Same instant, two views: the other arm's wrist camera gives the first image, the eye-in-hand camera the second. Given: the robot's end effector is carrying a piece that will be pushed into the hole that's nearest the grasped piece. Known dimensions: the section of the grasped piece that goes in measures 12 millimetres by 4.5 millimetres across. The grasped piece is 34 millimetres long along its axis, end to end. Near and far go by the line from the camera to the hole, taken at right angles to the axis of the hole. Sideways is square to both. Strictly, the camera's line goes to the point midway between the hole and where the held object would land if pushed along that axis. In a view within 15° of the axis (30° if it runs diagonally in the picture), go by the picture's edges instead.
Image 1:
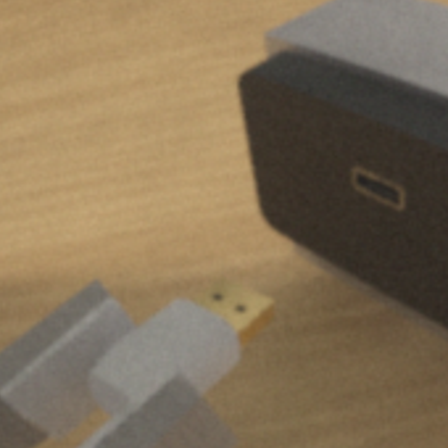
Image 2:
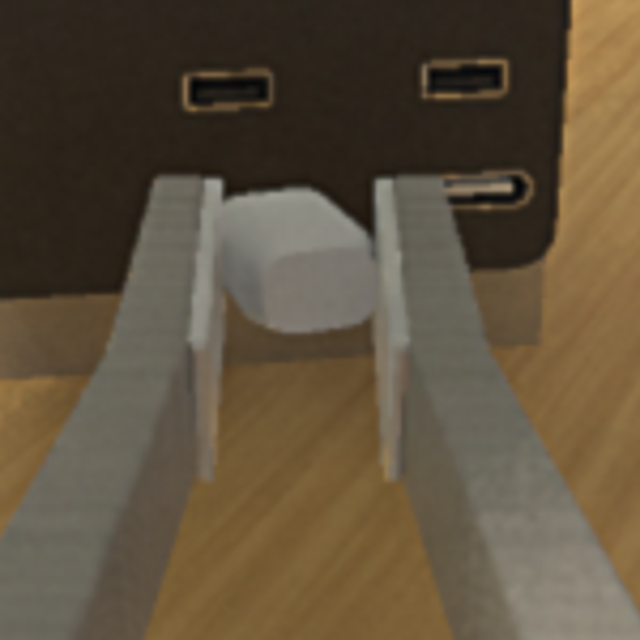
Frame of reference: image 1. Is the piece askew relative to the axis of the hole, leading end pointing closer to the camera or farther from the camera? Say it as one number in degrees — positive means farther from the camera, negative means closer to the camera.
+18

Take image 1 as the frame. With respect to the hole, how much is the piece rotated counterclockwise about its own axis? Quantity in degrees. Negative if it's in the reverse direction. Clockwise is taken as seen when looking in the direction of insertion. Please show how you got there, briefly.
Across its leading end, its midline runs from [223, 285] to [274, 310]
Matched to the hole, that would run from [223, 285] to [274, 310]
So it's rolled about 0°
Final answer: 0
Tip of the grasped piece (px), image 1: [248, 297]
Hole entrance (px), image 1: [378, 188]
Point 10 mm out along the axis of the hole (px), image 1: [349, 212]
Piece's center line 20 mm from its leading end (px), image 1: [176, 355]
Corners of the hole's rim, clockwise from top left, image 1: [355, 169], [401, 190], [400, 207], [356, 186]
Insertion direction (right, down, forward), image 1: [0.63, -0.54, 0.56]
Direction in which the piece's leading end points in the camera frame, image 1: [0.49, -0.38, 0.78]
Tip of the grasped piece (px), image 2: [248, 211]
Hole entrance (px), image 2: [227, 90]
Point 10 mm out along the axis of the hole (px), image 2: [231, 117]
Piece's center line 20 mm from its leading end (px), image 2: [287, 253]
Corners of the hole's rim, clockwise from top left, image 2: [187, 77], [267, 73], [268, 102], [188, 106]
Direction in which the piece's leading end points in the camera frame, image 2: [-0.25, -0.08, 0.96]
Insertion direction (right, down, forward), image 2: [-0.10, -0.34, 0.93]
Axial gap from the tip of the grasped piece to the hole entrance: 40.7 mm
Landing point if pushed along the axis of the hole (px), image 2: [232, 82]
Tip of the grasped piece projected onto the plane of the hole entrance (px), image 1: [380, 184]
